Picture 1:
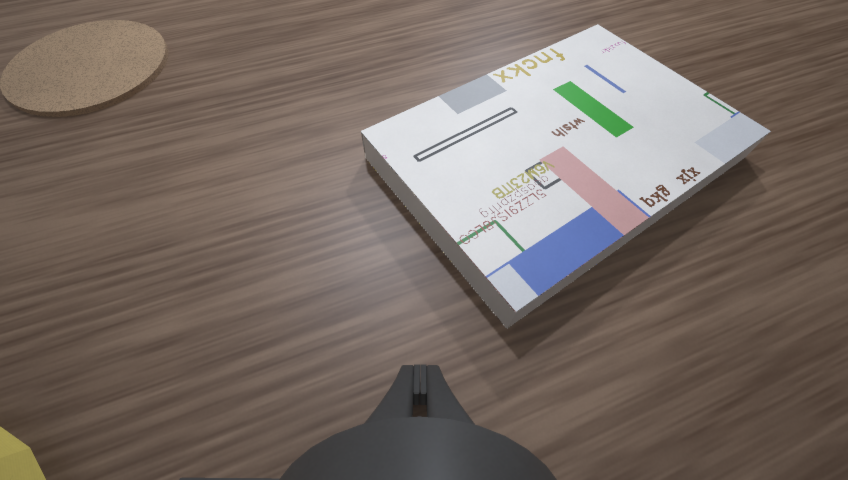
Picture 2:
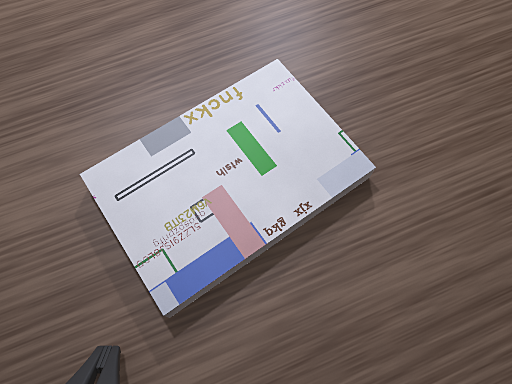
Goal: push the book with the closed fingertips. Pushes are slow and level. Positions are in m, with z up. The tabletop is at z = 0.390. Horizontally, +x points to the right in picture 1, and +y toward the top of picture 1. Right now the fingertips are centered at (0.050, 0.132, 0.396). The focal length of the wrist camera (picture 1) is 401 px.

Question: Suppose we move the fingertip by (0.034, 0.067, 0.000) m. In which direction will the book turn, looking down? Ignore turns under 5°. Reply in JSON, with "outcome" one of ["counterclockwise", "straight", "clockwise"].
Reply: {"outcome": "straight"}

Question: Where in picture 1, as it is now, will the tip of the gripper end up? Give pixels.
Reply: (489, 233)
